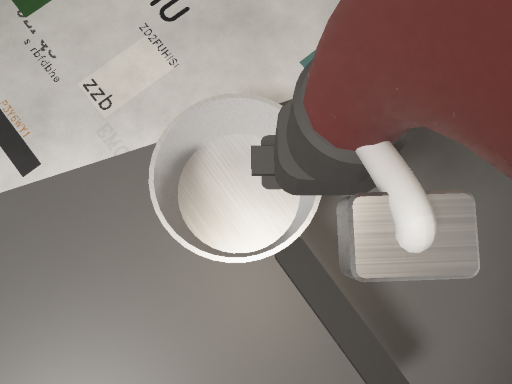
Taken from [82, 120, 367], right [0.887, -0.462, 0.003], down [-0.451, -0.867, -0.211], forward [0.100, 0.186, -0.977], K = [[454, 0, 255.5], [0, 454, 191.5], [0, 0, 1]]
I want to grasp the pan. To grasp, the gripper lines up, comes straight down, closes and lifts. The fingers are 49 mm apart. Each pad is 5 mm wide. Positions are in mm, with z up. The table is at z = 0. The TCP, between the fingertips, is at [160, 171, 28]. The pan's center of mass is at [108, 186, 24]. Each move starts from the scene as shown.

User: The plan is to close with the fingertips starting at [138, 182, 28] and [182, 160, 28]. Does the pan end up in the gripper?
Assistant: Yes

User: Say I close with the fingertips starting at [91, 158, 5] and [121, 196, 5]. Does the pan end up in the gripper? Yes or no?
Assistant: No

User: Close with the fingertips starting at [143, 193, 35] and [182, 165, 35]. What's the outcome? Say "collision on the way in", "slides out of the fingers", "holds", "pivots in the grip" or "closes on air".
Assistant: pivots in the grip

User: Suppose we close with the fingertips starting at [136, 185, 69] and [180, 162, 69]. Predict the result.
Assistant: The fingers miss it, and close on air.
